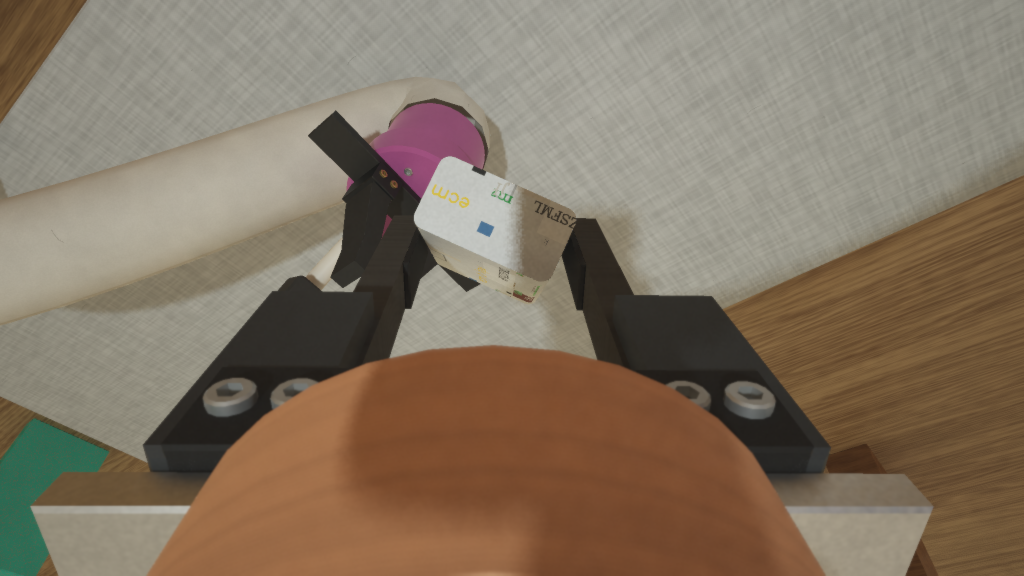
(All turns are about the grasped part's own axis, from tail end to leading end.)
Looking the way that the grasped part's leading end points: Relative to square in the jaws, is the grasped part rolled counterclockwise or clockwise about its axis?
clockwise

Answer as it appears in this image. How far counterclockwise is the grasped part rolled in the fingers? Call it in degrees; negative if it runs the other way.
-24

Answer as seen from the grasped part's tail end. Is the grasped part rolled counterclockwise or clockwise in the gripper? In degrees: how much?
clockwise, 24°

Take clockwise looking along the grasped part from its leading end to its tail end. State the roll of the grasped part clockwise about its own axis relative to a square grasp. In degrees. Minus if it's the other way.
-24
